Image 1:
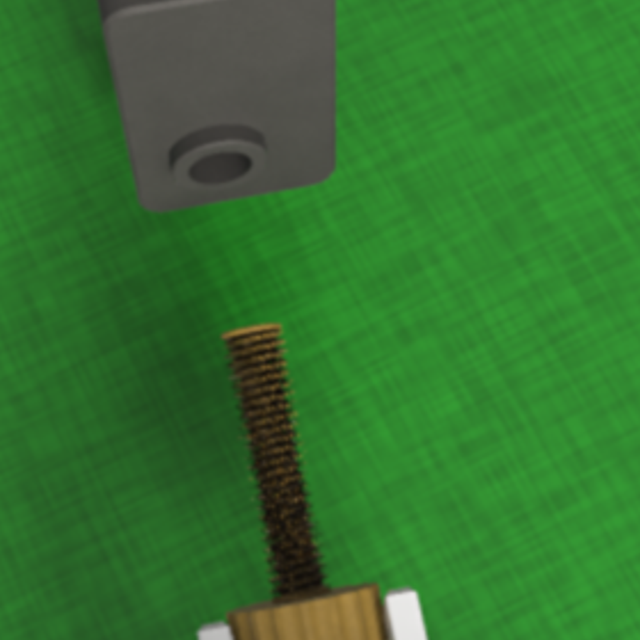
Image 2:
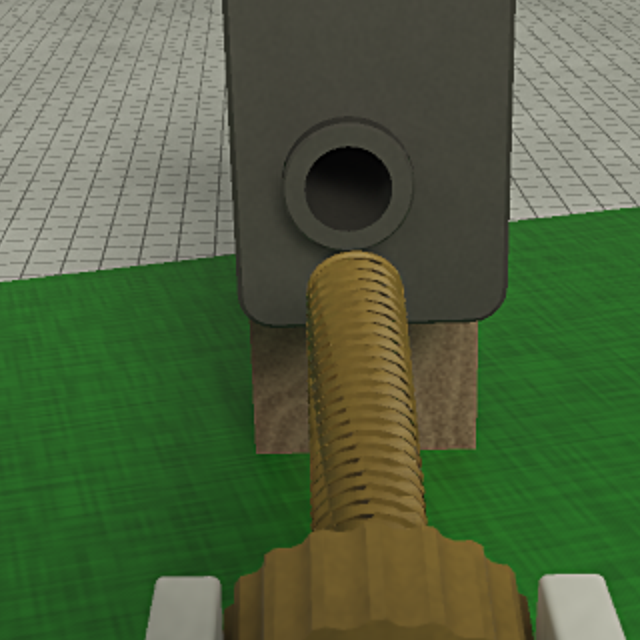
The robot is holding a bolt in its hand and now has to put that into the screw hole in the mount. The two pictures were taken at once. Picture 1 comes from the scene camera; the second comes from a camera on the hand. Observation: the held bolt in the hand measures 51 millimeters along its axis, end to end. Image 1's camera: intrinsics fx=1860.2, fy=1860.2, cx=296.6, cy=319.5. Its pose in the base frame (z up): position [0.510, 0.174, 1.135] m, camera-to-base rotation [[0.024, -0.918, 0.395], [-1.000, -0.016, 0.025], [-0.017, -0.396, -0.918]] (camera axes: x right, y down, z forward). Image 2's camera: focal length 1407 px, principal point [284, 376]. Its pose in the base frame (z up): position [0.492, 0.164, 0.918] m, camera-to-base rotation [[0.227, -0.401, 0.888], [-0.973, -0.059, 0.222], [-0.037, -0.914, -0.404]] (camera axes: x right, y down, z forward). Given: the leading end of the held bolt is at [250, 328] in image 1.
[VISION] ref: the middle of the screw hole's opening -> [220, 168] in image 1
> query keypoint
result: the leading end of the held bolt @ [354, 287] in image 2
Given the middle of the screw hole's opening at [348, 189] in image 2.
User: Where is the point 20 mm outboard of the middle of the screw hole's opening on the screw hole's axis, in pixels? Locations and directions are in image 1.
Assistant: [242, 279]
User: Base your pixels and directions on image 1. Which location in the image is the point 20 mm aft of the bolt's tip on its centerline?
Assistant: [274, 455]
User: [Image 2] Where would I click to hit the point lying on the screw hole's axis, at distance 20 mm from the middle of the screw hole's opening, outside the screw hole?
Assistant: [353, 243]
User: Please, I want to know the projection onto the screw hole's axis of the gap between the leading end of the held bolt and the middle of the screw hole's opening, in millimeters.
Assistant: 27.6
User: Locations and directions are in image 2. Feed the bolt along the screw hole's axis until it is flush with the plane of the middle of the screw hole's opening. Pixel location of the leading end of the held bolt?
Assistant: [347, 207]
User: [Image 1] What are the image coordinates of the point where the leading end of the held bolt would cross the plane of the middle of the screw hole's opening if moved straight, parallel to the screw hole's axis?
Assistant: [220, 174]
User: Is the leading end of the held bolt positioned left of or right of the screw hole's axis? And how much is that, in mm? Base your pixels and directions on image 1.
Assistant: 0.2 mm left
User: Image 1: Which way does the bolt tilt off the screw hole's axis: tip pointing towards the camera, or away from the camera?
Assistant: Towards
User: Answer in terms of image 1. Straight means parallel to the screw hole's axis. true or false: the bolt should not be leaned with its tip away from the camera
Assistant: false
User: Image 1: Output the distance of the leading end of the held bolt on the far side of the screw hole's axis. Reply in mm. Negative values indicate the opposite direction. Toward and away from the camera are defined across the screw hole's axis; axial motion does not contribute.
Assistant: 2.1
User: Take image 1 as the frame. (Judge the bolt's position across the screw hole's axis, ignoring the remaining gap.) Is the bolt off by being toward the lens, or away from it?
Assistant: Away from the lens, 2.1 mm.
